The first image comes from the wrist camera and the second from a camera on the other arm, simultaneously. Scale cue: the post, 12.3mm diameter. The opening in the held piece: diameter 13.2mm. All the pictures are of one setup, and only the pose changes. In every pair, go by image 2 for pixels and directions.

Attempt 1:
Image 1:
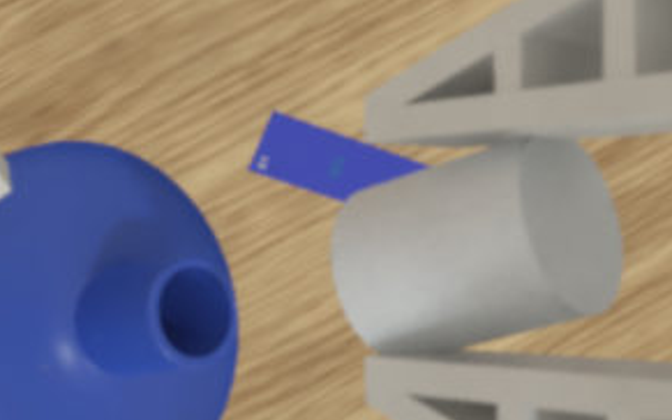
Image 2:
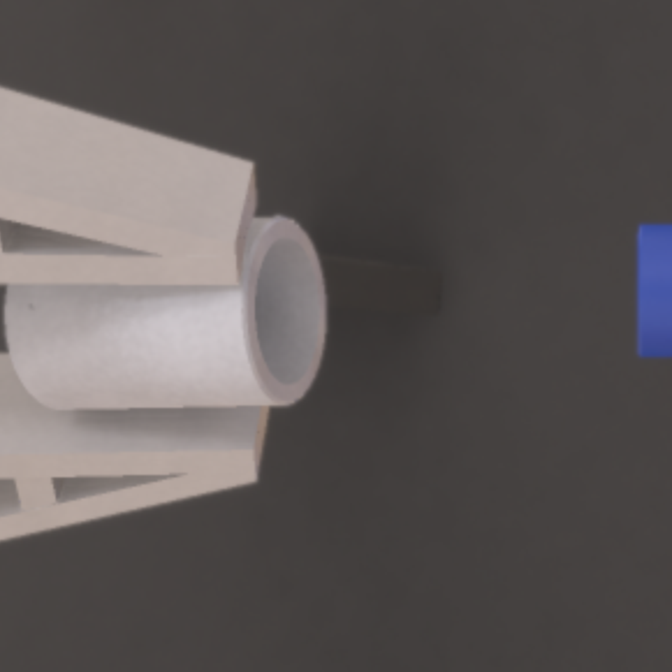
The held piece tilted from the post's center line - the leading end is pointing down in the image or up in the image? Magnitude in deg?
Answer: up, 2°

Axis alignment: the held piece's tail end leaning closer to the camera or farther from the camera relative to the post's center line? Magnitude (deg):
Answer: farther, 10°

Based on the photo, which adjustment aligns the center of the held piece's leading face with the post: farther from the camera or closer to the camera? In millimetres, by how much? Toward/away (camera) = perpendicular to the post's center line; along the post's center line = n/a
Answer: farther, 0.9 mm

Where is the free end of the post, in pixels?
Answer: (639, 290)

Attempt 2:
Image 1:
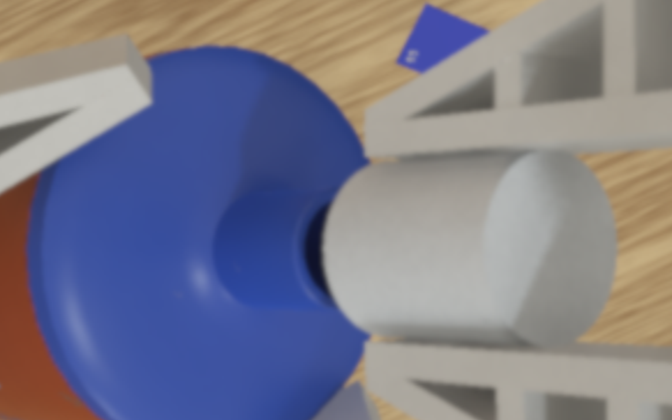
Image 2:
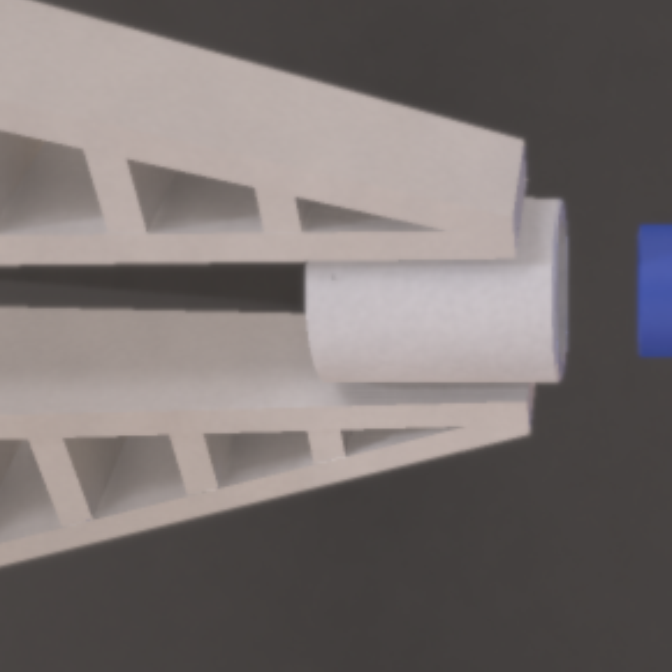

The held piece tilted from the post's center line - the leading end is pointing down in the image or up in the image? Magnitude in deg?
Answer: 0°

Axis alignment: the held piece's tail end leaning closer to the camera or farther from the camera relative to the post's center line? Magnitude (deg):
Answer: 0°

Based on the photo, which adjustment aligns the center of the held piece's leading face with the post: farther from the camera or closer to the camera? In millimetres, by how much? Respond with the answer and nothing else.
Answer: 0.0 mm

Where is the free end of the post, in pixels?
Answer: (639, 290)

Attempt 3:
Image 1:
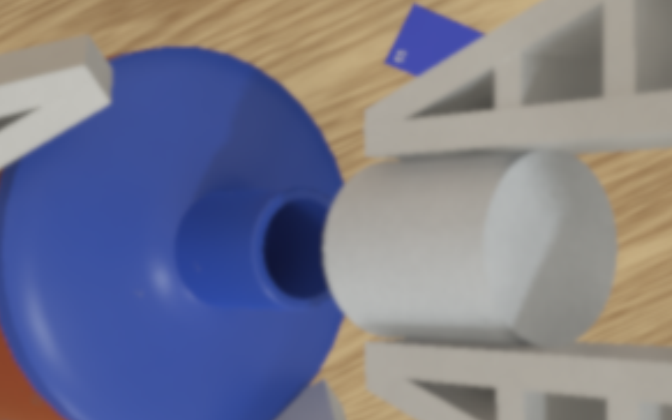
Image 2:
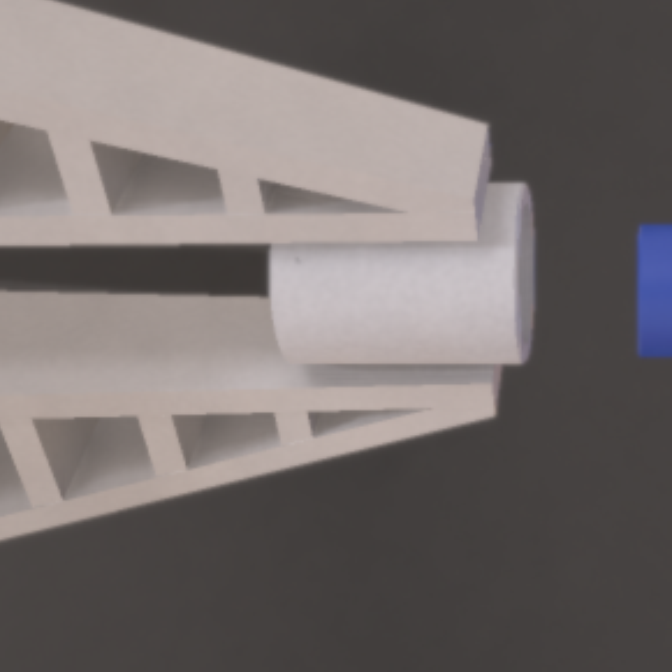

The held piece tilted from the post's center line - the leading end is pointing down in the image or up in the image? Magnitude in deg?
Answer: 0°

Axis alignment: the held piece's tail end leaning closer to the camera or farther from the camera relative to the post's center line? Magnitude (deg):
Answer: 0°

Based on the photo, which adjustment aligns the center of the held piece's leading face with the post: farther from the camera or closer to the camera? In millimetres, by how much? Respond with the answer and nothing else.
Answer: closer, 1.8 mm

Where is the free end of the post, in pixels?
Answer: (639, 290)

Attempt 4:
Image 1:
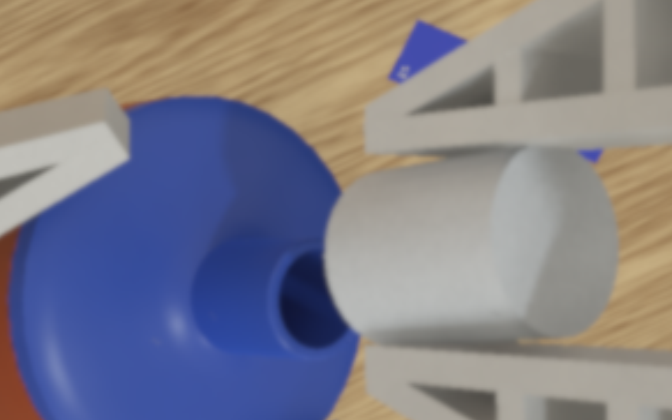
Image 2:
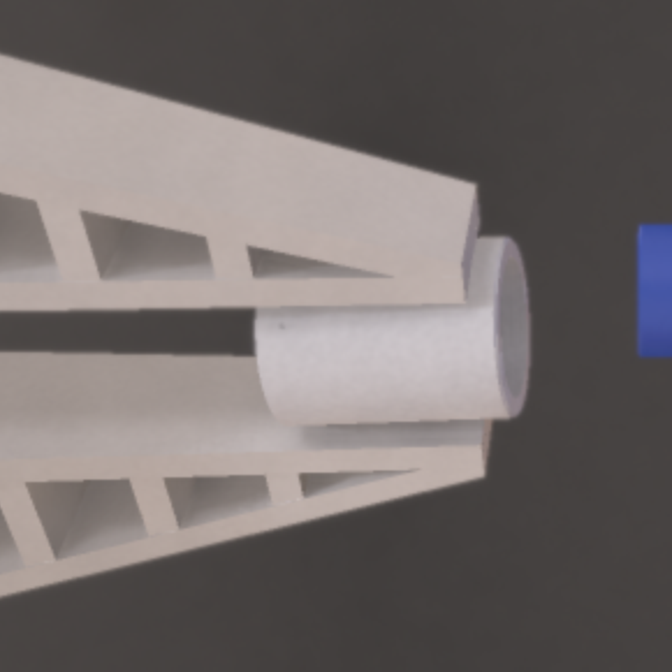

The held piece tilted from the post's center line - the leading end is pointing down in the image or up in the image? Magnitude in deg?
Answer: up, 2°

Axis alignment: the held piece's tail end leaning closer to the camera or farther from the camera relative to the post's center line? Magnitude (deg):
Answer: farther, 4°

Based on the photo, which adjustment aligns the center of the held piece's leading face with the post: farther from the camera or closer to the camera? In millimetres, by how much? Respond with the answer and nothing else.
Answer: closer, 2.3 mm

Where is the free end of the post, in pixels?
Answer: (639, 290)
